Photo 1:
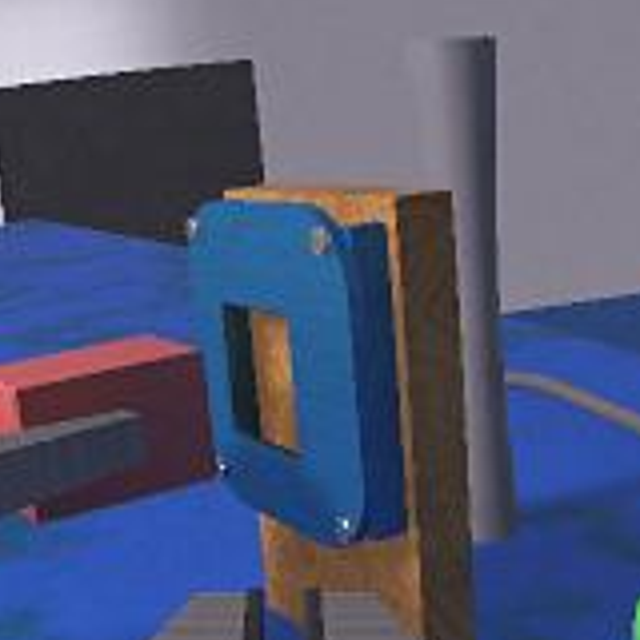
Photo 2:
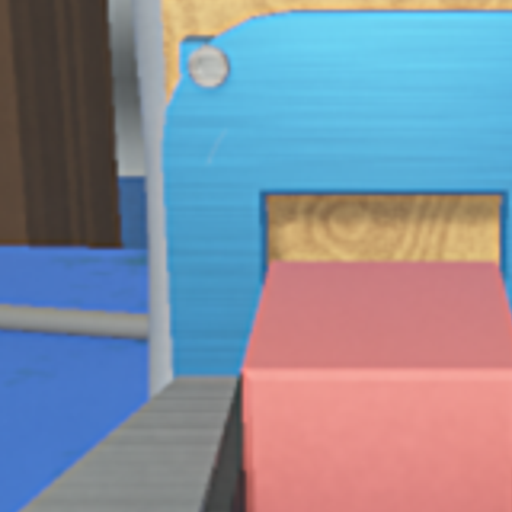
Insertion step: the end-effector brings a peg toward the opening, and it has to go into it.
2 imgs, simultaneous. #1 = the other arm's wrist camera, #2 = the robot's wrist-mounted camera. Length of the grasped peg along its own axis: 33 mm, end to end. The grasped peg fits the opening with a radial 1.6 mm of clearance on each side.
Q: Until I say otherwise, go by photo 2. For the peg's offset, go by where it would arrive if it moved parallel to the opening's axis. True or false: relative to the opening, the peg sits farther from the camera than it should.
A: True
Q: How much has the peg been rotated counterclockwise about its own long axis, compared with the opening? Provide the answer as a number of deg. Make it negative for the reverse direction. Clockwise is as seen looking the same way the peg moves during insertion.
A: 0.0
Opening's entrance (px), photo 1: x=256, y=379
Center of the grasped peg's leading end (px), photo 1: x=184, y=403
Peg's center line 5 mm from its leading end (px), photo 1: x=158, y=409
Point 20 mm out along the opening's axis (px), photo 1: x=154, y=402
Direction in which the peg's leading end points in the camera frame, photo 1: [0.87, -0.26, 0.42]
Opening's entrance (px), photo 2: x=383, y=309
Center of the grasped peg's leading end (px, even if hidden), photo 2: x=384, y=364
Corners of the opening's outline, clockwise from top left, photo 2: x=265, y=196, x=502, y=196, x=496, y=416, x=271, y=416
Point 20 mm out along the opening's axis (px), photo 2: x=383, y=370
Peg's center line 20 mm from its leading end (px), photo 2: x=384, y=439
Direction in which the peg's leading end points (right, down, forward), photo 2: [0.00, -0.33, 0.95]
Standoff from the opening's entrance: 1.4 cm
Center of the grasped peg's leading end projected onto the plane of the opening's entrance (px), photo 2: x=384, y=321
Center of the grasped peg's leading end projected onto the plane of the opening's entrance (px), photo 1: x=257, y=387
